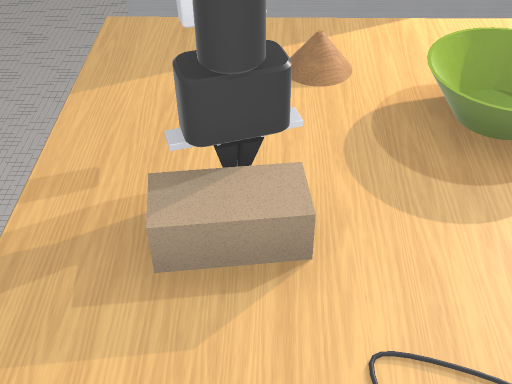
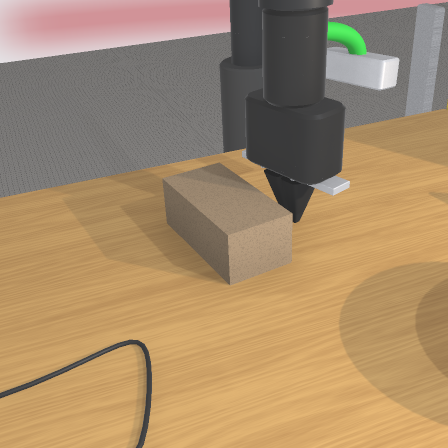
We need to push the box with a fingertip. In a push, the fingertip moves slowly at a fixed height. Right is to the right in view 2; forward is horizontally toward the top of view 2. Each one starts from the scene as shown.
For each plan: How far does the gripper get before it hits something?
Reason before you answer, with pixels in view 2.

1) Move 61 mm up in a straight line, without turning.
Path of the gripper's tip: [291, 220] to [292, 155]
Height above the table: 6 mm to 66 mm
Nothing is in the way.
Answer: All the way

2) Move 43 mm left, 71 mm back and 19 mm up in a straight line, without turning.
Path of the gripper's tip: [291, 220] to [243, 247]
Height above the table: 6 mm to 25 mm
After 22 mm, a finger hits the box at [258, 190].
Answer: About 22 mm
